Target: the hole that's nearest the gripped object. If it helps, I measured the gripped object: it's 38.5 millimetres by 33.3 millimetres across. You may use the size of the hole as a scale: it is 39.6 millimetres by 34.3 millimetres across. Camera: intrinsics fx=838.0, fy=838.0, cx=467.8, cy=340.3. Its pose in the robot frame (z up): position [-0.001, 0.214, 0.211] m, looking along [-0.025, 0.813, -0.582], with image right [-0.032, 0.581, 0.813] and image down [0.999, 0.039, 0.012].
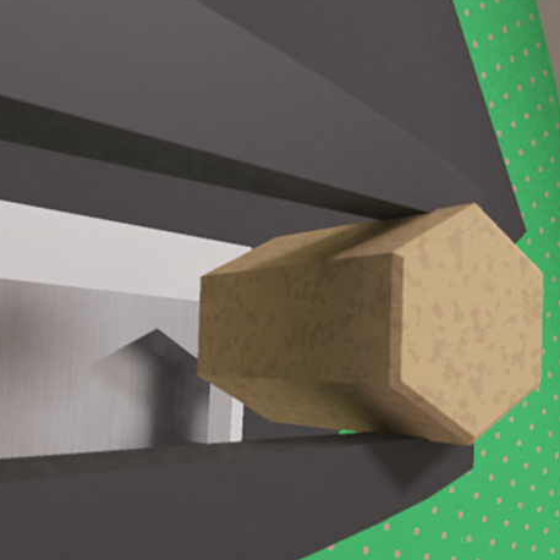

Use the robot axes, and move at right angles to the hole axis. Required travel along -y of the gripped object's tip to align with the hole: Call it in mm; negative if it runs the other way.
-7

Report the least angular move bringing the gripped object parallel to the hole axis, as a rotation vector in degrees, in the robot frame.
[-10, 1, 0]

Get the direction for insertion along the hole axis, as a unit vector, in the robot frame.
[0.00, 0.00, -1.00]

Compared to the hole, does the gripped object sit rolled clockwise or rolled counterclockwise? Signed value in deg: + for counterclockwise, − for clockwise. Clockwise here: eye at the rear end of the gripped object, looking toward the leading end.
1

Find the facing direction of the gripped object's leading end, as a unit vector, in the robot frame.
[0.01, 0.17, -0.99]

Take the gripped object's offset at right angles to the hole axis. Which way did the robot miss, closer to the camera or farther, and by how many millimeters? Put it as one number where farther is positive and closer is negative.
-8 mm

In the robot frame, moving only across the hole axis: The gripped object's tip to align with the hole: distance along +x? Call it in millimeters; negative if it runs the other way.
19

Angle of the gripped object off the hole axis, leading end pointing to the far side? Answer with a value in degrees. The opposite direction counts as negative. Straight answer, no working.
10

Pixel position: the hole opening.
(152,406)

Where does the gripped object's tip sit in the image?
(270,329)

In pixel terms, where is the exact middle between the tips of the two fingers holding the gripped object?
(455,329)

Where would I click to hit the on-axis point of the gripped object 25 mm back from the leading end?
(341,327)

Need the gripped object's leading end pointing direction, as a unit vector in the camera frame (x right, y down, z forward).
[-0.70, 0.00, 0.71]

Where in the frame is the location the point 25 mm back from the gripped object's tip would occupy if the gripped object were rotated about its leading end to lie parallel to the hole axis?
(358,329)

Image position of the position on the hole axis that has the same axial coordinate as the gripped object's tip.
(292,420)

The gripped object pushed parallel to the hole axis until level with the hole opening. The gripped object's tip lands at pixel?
(130,328)
